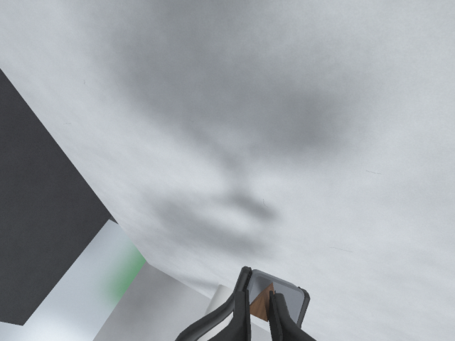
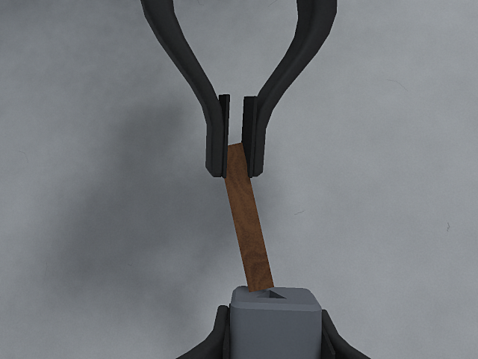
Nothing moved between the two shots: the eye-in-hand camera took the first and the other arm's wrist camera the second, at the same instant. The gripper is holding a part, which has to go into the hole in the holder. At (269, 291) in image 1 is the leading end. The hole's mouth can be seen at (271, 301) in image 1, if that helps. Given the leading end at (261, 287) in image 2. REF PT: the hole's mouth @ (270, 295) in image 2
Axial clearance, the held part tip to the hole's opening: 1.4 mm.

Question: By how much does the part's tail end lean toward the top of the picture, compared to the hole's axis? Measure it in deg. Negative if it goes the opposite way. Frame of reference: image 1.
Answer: 3.7

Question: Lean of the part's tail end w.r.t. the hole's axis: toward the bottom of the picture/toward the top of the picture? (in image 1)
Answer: up

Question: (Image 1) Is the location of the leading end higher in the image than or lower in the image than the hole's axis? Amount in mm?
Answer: 5.3 mm higher

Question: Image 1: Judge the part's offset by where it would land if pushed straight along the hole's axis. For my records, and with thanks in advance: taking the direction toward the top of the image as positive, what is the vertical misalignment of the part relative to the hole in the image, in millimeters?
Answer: +5.3 mm

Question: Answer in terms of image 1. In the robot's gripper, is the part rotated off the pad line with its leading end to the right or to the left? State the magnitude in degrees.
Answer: 10.5° right

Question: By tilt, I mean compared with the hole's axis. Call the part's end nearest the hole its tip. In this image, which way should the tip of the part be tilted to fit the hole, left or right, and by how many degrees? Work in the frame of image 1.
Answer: Left, 13.6 degrees

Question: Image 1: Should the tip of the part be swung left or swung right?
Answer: It should be swung left.
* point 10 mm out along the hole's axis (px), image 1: (275, 305)
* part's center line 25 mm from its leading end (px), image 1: (265, 298)
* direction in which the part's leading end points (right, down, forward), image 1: [0.21, 0.28, 0.94]
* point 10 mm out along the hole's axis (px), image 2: (271, 267)
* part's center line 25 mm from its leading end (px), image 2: (247, 222)
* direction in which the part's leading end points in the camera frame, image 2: [0.22, 0.98, -0.04]
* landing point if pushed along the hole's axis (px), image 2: (261, 291)
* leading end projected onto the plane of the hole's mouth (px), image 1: (269, 291)
